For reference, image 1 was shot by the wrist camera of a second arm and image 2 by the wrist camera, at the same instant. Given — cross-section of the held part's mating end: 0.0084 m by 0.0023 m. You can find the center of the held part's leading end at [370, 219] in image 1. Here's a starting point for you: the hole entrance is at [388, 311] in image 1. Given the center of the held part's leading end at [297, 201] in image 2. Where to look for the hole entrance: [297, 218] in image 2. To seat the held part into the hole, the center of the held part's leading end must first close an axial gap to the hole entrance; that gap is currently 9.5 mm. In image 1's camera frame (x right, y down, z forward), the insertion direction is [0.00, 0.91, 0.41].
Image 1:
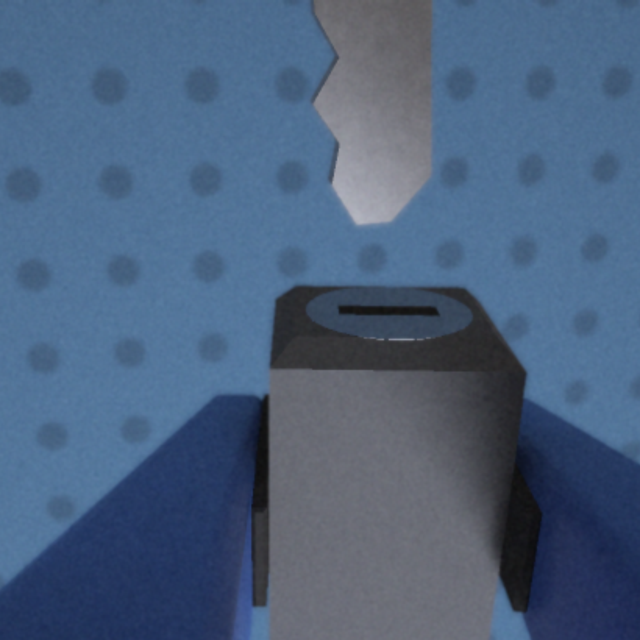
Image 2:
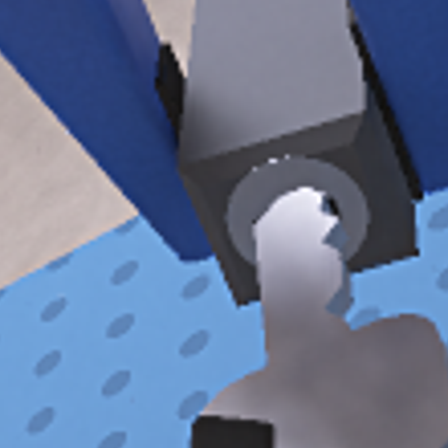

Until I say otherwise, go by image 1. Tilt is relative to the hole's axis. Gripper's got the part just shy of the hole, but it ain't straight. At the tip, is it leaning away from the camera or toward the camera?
Away
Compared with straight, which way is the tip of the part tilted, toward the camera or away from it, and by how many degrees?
Away from the camera, 2°
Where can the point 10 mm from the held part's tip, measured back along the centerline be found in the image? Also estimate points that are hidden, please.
[367, 75]
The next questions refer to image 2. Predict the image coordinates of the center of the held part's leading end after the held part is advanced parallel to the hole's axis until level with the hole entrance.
[298, 152]
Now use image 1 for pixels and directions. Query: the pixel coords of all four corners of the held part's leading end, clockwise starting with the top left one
[351, 217], [384, 214], [391, 221], [356, 224]
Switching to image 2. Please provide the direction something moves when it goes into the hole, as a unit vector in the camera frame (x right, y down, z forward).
[0.08, -0.54, 0.84]
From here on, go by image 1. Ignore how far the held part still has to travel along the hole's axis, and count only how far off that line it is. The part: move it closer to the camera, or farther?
Farther
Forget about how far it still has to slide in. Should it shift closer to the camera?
No
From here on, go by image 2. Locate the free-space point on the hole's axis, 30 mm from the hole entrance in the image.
[295, 394]
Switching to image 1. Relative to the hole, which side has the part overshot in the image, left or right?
Left
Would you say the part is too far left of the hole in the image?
Yes
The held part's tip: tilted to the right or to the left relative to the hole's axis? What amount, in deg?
4° right
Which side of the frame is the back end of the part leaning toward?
Left
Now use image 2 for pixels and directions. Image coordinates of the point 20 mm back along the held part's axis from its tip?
[312, 310]
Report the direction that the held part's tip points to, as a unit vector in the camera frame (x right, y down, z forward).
[0.02, -0.49, 0.87]
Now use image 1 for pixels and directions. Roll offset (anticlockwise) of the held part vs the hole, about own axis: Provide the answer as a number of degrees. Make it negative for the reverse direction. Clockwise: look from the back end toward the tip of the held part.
+6
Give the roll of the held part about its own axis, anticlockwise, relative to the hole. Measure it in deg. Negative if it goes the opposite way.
+6
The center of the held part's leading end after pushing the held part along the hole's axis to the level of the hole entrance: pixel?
[364, 340]
